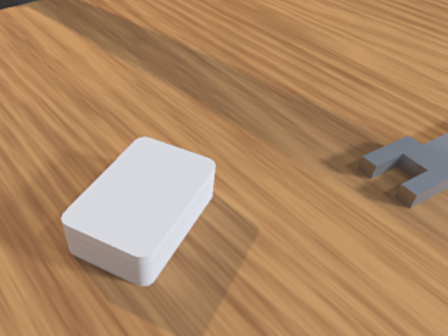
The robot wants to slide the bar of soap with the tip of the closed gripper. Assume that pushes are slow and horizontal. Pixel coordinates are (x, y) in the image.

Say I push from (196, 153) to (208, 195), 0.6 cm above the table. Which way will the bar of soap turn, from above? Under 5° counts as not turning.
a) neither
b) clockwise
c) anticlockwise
b

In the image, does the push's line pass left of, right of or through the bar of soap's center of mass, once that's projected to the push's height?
Right of it

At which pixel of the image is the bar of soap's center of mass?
(143, 204)

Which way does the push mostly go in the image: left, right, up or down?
down
